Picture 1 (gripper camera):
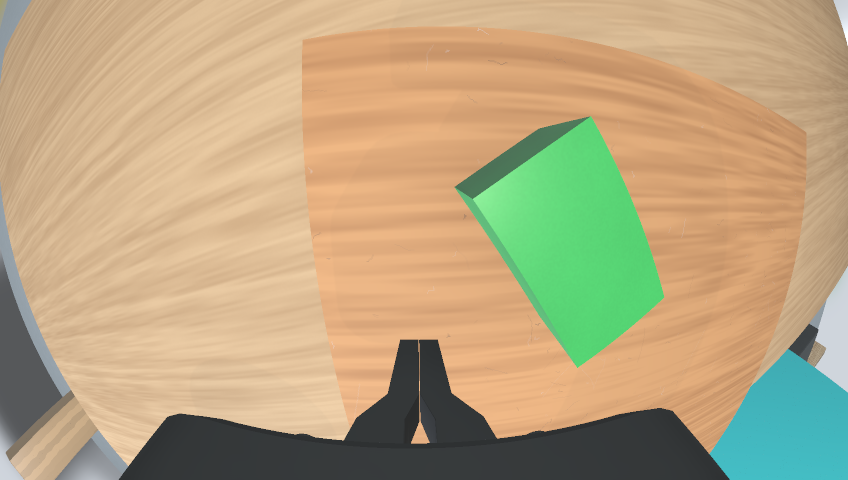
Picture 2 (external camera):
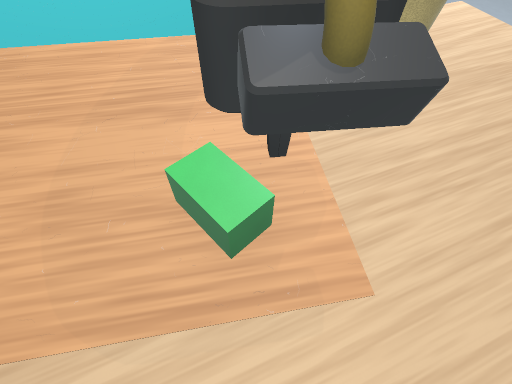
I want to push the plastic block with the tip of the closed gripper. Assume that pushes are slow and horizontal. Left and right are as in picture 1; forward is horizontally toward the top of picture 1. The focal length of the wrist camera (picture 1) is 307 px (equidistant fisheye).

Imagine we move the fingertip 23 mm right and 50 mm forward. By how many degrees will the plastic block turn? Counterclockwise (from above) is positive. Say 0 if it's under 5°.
-26

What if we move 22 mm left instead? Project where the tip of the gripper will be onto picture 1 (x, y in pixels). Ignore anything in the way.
(354, 351)

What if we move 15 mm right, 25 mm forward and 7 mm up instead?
(470, 293)
